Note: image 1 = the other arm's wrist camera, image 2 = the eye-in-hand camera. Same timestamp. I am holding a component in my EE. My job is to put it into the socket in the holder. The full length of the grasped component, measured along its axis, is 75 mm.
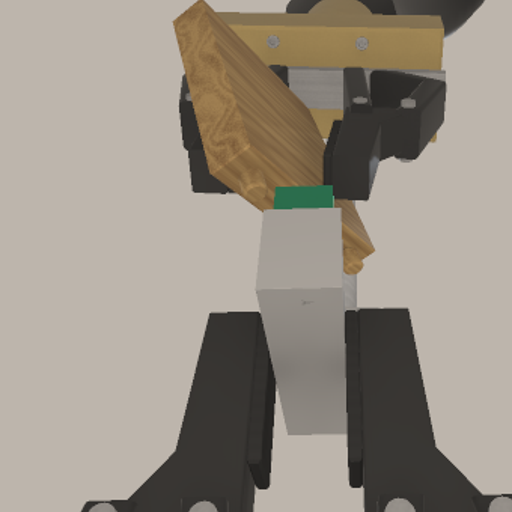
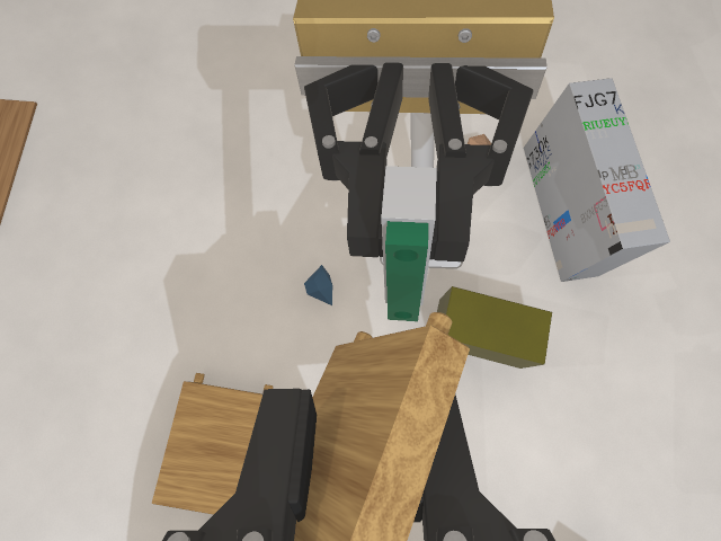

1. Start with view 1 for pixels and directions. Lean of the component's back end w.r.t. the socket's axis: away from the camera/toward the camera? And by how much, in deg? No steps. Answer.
Away, 1 degree
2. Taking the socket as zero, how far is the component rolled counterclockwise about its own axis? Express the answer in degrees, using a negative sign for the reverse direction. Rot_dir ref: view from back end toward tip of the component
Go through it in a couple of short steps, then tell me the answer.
Across its tip, its midline runs from (301, 241) to (319, 229)
Matched to the socket, that would run from (299, 238) to (321, 232)
So it's rolled about 31° clockwise
Final answer: -31
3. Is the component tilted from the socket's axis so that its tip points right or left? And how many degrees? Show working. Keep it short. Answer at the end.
Tip at (310, 235)
50 mm back along its center line: (263, 113)
If it were straight, that would be at (313, 106)
The difference has a component of 49.9 px left
At about 3.33 px/mm, that's 49.9 / 3.33 = 15.0 mm
Its back end leans asin(15.0 / 50) = 17° that way, so its tip points right
Final answer: Right, 17 degrees
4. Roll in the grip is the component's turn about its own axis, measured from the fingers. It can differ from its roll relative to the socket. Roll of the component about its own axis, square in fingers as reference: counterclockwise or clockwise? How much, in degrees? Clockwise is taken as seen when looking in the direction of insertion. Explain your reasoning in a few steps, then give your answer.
Across its tip, its midline runs from (301, 241) to (319, 229)
Square in the fingers, that would run from (299, 238) to (321, 232)
So it's rolled about 31° clockwise
Final answer: Clockwise, 31 degrees
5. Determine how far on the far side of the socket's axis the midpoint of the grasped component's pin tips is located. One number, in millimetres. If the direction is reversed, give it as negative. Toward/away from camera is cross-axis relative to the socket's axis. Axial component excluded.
4.7
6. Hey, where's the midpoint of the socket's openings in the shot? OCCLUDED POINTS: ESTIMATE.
(312, 271)
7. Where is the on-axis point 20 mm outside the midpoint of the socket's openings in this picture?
(314, 204)
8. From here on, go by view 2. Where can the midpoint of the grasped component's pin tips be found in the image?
(398, 326)
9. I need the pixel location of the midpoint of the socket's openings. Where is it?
(404, 289)
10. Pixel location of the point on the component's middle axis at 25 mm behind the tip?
(364, 410)
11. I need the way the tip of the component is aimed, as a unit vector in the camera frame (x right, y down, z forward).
[0.39, -0.83, 0.39]
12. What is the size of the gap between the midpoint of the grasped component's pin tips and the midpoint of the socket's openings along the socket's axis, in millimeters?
13.8 mm
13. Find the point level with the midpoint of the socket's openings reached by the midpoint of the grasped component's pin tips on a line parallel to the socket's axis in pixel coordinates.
(400, 282)
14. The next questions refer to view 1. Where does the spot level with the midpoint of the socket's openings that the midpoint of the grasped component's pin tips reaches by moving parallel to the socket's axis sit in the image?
(309, 283)
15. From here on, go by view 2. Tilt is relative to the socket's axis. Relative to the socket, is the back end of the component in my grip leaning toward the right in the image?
No
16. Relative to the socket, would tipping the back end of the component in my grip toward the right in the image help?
Yes
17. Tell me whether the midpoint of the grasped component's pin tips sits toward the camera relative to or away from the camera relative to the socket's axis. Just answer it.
Toward
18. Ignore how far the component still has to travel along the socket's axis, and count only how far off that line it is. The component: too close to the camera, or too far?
Too close
